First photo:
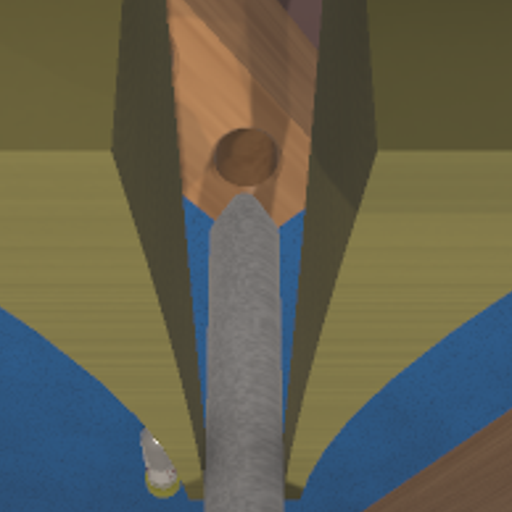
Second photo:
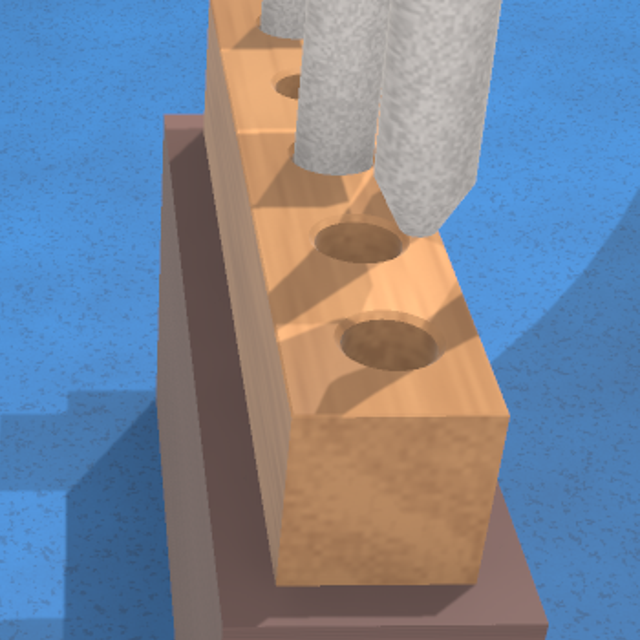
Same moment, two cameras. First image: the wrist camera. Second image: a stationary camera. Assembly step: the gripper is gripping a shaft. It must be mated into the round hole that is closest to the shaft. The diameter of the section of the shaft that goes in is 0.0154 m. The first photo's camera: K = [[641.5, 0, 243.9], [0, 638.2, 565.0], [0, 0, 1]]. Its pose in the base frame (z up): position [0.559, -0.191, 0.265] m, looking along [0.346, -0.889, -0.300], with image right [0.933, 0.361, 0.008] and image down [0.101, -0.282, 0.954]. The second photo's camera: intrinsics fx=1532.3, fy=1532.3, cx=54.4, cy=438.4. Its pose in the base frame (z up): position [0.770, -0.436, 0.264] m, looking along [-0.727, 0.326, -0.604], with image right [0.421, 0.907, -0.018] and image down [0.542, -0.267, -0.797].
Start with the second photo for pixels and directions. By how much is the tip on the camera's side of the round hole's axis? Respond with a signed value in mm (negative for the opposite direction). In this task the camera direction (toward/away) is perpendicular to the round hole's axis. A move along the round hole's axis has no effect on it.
-5
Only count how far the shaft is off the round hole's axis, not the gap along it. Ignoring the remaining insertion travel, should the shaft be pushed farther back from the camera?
No.
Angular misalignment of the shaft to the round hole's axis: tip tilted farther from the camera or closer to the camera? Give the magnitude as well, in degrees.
farther, 1°
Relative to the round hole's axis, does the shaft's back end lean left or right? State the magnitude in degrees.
left, 1°
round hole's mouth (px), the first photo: (246, 162)
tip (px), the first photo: (244, 203)
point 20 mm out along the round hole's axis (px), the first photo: (247, 227)
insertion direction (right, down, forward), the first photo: [-0.01, -0.95, 0.30]
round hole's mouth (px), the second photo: (389, 339)
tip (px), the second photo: (418, 227)
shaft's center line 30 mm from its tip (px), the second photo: (440, 47)
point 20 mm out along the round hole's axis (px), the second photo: (404, 231)
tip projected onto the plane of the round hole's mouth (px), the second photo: (404, 325)
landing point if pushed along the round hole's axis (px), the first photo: (243, 142)
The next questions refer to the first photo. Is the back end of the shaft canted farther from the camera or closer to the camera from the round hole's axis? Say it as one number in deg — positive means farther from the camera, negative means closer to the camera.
1
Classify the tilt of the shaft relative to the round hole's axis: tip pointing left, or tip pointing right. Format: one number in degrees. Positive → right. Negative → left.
0
